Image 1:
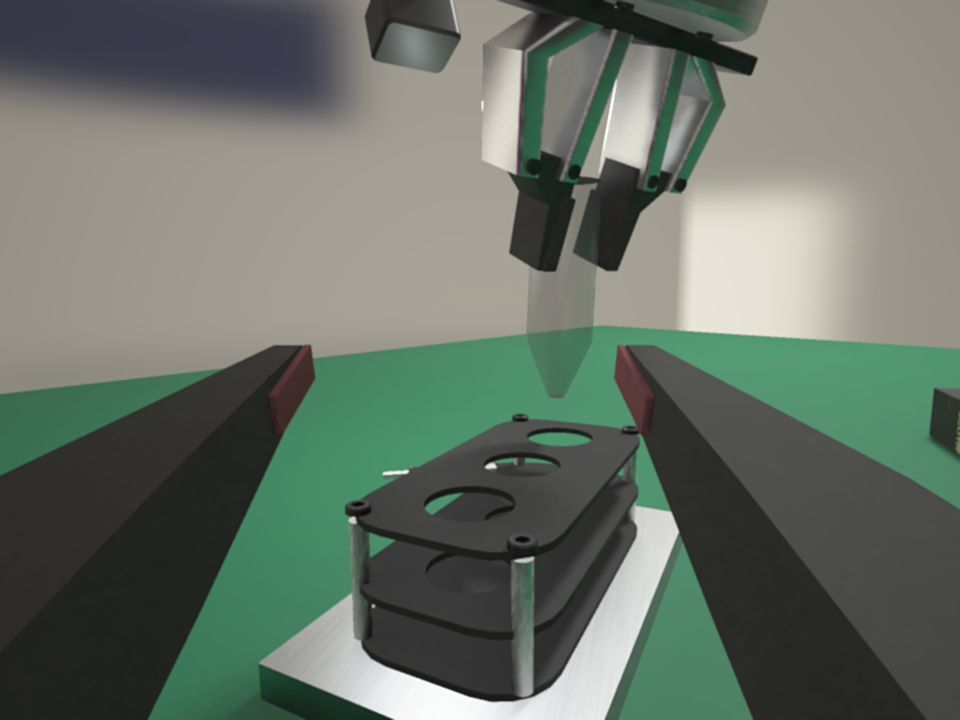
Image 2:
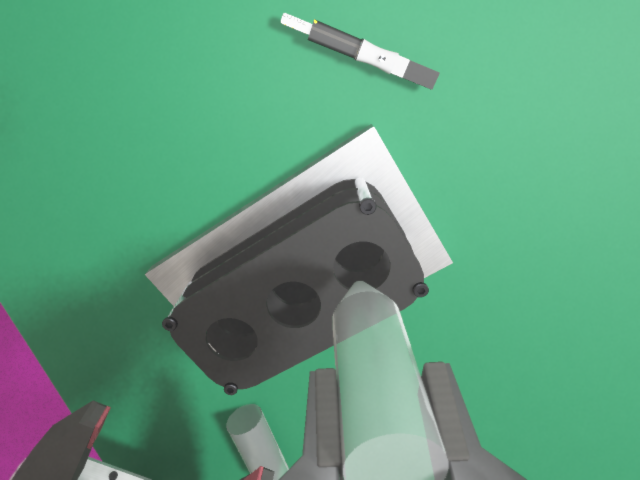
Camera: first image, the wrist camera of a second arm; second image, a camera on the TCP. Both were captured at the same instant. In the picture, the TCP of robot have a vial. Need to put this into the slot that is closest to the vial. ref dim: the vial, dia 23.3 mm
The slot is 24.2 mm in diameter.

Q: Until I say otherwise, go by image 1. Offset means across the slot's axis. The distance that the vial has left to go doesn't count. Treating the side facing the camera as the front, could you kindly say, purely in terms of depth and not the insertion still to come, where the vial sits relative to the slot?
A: In front of it
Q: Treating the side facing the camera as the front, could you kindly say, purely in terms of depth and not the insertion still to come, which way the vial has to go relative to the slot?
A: Toward the back
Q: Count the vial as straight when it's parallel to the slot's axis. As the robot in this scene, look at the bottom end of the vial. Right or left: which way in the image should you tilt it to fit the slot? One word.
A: right
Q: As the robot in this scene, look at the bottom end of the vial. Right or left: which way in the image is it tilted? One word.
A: left
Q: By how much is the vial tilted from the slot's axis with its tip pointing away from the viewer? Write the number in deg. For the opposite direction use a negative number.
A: 1.1
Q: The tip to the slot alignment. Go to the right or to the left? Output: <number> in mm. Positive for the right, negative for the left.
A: 1.3
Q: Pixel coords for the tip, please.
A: (556, 396)
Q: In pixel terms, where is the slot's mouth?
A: (559, 436)
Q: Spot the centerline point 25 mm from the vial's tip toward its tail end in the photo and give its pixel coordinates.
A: (559, 327)
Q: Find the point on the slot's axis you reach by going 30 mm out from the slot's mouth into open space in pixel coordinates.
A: (560, 355)
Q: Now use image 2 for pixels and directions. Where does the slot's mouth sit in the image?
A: (361, 267)
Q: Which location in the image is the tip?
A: (359, 287)
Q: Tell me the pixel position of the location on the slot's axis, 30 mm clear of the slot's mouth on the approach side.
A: (369, 306)
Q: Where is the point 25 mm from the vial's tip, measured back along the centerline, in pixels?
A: (367, 327)
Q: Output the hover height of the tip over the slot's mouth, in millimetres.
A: 15.3
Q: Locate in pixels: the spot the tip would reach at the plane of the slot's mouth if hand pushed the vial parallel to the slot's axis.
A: (356, 268)
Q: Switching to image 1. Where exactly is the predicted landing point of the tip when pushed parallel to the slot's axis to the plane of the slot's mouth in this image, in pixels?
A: (555, 437)
